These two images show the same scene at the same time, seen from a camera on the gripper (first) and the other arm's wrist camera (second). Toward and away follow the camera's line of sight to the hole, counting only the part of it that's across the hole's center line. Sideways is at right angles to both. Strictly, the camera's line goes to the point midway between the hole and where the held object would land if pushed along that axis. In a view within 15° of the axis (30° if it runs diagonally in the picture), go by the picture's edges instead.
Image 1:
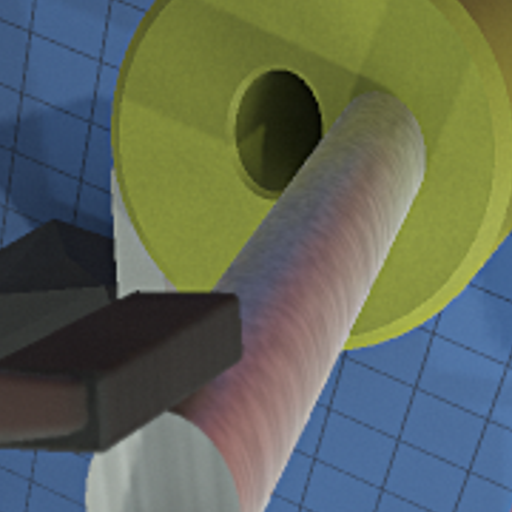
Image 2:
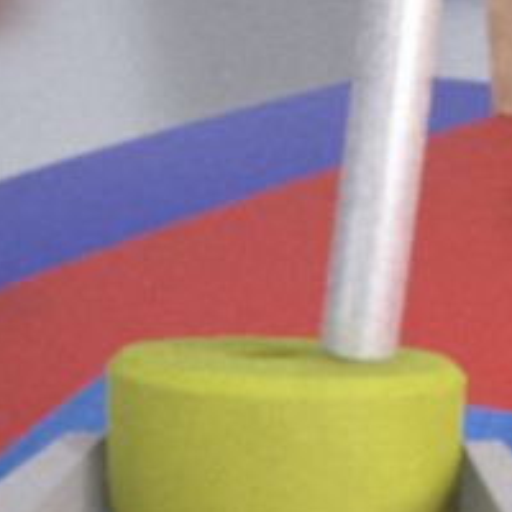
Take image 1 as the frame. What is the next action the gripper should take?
Tilt the held piece's rear end 8 degrees toward the top of the picture, pivoting on its leading end. Twist it 7 degrees clockwise, as seen from its rear end. Move the held piece 10.2 mm toward the top of the picture and 12.6 mm away from the viewer. Then guide it straight in.

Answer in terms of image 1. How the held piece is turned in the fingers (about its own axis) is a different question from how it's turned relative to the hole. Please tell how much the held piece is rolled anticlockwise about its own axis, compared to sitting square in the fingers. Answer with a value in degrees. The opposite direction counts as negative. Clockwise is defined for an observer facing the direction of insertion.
0
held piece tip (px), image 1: (379, 152)
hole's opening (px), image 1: (276, 132)
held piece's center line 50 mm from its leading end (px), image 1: (302, 281)
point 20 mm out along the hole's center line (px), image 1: (227, 158)
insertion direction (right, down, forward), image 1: [0.25, -0.02, 0.97]
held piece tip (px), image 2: (357, 347)
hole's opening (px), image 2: (266, 351)
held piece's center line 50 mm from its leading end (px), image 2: (394, 56)
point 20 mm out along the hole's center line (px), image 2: (270, 238)
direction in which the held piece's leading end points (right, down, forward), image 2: [-0.12, 0.98, 0.13]
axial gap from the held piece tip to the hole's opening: 1.8 mm
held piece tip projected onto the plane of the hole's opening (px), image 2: (357, 357)
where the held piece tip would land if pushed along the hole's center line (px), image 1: (382, 150)

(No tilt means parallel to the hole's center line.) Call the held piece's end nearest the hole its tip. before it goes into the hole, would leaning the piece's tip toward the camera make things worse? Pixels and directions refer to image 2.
no

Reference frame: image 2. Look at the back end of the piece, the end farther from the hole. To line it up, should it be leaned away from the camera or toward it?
Away

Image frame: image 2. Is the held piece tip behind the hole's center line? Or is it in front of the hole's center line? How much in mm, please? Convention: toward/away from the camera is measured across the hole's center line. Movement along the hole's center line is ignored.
in front, 3.7 mm
